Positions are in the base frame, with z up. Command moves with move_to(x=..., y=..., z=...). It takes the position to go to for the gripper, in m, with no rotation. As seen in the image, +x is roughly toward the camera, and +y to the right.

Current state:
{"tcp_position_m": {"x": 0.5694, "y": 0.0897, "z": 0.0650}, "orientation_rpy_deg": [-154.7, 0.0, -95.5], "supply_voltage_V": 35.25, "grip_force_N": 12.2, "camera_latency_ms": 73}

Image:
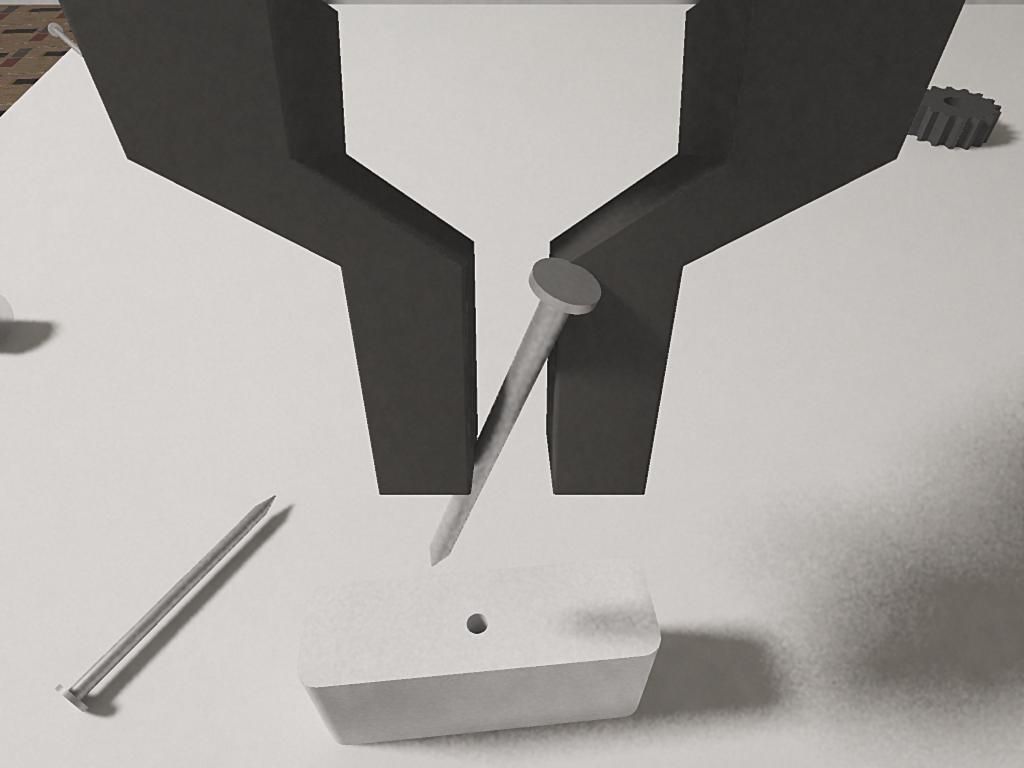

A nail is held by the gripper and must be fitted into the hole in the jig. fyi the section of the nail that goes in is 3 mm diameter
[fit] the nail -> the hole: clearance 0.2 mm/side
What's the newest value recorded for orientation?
[-154.7, 0.0, -95.5]
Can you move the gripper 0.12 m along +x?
move_to(x=0.6894, y=0.0897, z=0.0650)
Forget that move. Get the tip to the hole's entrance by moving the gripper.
move_to(x=0.5702, y=0.0952, z=0.0479)
